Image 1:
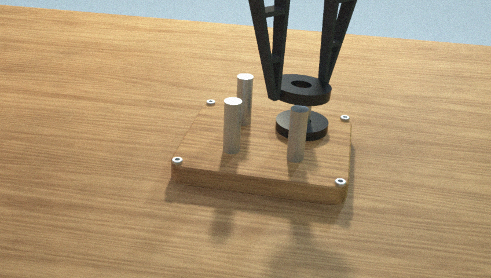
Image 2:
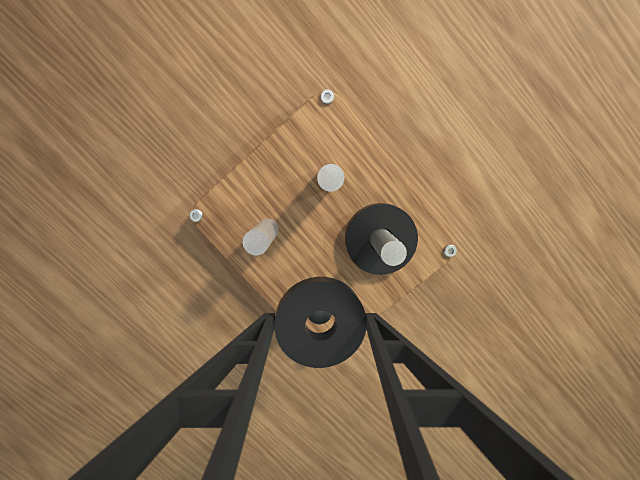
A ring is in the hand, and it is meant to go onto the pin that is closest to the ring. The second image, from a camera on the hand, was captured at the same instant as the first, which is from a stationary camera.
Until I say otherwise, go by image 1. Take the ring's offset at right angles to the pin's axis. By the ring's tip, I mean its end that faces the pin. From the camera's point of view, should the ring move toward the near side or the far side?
Toward the near side.

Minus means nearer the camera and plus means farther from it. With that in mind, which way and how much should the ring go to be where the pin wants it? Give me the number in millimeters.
-1.0 mm

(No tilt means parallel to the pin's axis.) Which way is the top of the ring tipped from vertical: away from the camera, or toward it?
away

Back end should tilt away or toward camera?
toward

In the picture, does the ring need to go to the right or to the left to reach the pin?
It needs to go to the right.

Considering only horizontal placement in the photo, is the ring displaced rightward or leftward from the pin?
It's displaced leftward.

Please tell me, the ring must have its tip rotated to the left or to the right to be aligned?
To the right.

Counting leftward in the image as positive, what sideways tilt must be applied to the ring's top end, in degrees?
3°
